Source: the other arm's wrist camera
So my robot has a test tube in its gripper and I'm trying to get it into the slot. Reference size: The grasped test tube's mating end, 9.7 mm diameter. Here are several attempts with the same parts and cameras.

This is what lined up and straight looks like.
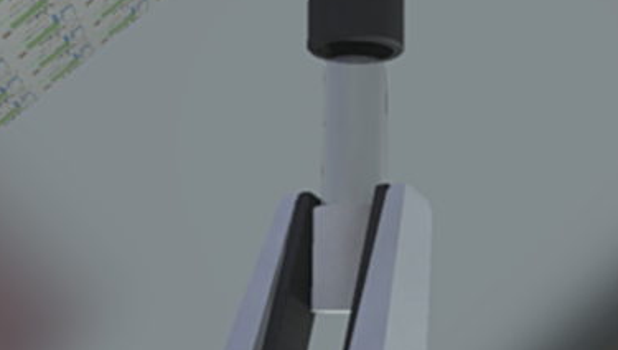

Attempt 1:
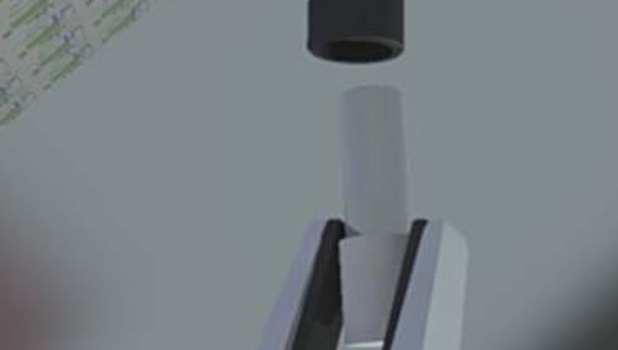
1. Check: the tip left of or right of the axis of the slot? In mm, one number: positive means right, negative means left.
2.3

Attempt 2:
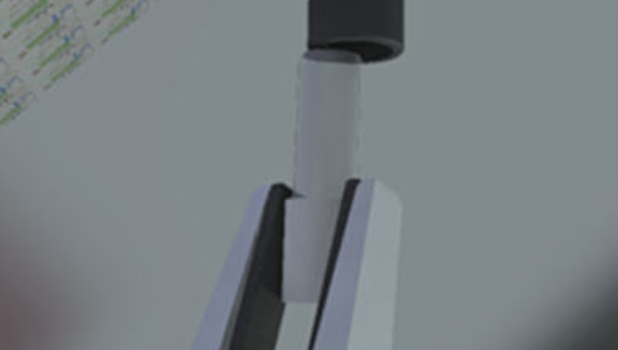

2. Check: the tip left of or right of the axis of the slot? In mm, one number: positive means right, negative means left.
-3.8

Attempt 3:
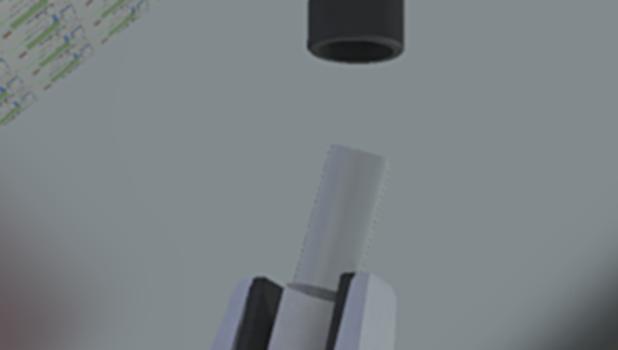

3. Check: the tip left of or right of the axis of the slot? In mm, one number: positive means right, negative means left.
1.0

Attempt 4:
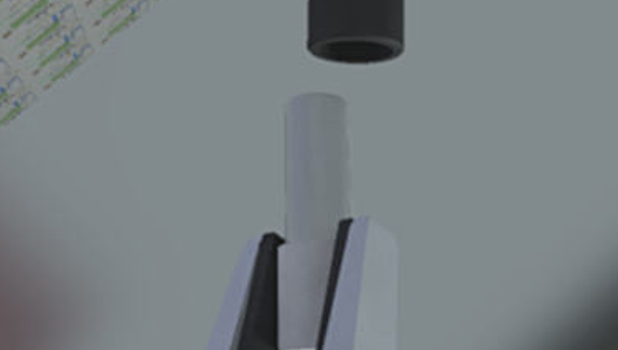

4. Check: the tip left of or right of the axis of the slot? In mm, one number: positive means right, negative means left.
-5.8

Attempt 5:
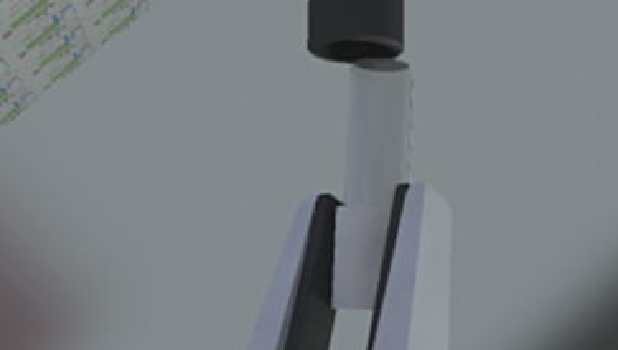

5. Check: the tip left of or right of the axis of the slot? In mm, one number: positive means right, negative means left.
4.0

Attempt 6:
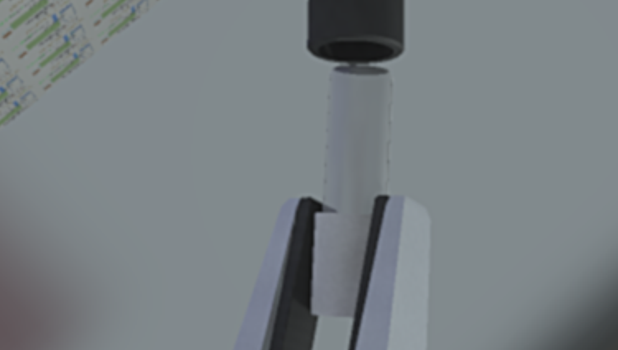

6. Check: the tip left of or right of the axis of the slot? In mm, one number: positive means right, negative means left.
0.9

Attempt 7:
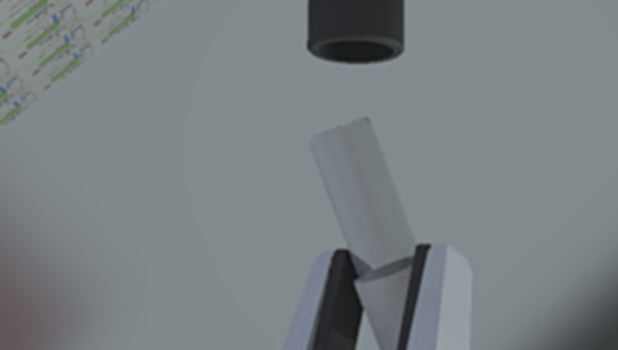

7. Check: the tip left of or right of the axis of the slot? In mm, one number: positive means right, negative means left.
-2.5
